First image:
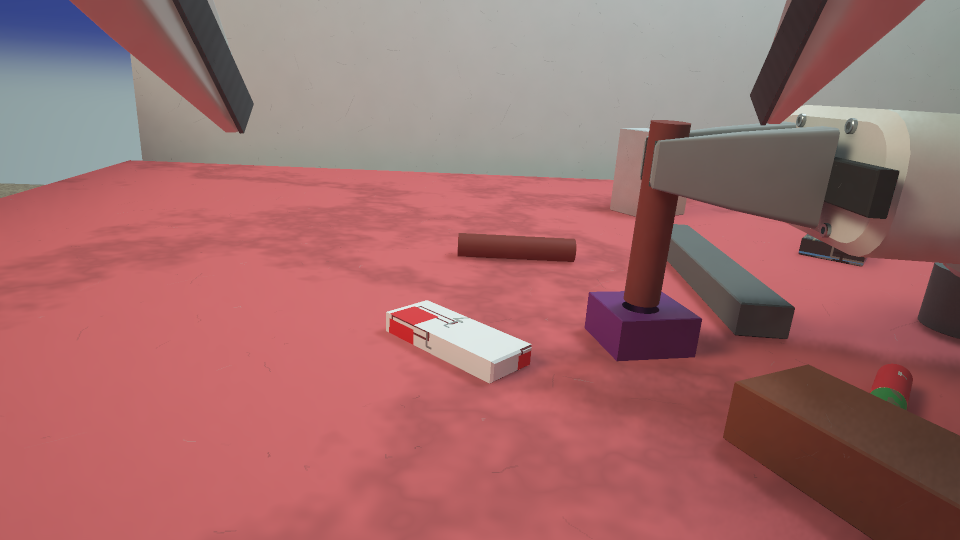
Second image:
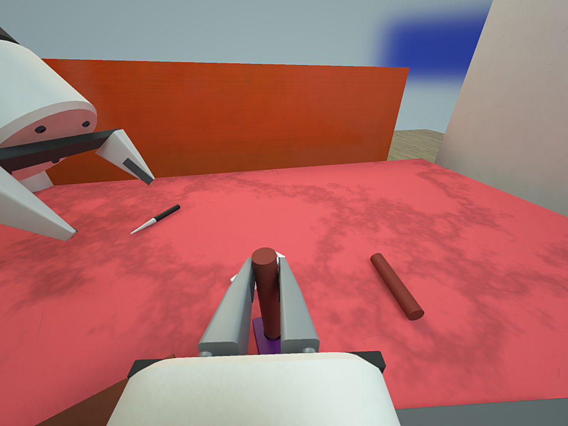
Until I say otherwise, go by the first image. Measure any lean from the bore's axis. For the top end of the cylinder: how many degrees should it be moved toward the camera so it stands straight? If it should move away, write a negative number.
-3°
